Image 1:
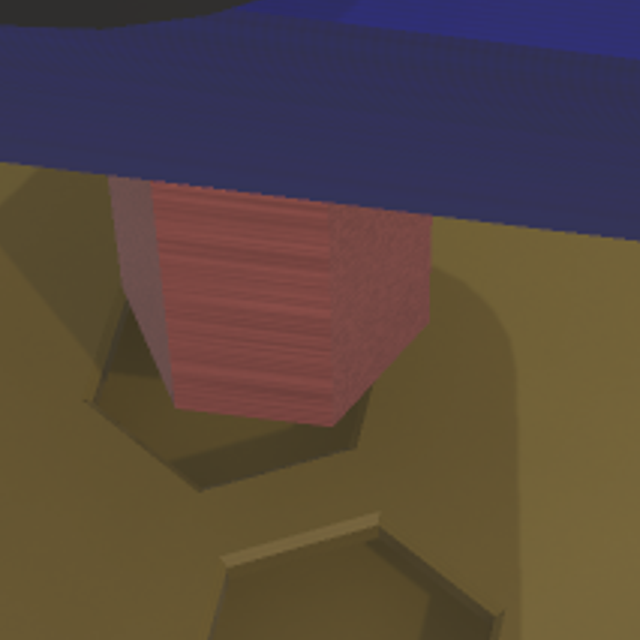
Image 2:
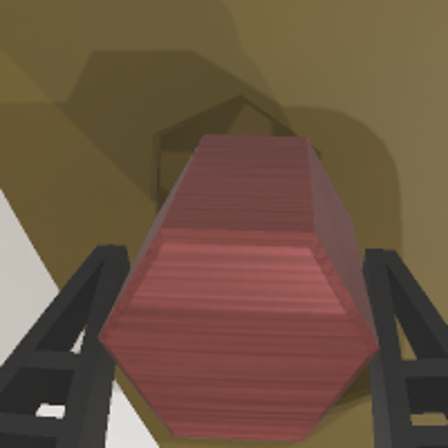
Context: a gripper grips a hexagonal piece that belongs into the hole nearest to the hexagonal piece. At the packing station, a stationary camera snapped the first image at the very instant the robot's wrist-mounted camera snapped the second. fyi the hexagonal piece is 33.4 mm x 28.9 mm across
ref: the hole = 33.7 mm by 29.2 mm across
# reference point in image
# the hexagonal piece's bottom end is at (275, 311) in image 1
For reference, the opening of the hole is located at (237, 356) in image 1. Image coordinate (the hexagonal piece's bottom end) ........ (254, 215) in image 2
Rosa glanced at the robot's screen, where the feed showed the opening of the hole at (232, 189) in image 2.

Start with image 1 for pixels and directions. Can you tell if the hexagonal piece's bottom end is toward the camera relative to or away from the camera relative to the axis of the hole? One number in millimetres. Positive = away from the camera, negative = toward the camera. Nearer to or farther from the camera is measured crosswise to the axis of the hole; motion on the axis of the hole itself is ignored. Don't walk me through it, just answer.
-2
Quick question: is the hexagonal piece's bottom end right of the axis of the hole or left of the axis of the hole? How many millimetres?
right, 5 mm
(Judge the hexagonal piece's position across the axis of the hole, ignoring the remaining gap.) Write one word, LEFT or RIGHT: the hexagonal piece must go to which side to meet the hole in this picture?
LEFT
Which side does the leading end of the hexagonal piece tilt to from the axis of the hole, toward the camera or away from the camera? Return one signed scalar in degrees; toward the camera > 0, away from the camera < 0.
-1
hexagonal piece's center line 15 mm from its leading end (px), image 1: (271, 230)
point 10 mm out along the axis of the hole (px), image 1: (232, 306)
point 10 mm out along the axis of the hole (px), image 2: (226, 207)
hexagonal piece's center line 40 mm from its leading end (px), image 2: (237, 339)
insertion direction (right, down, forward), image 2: [0.05, -0.38, 0.93]
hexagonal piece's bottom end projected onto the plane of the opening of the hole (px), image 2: (258, 194)
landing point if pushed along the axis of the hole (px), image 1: (280, 367)
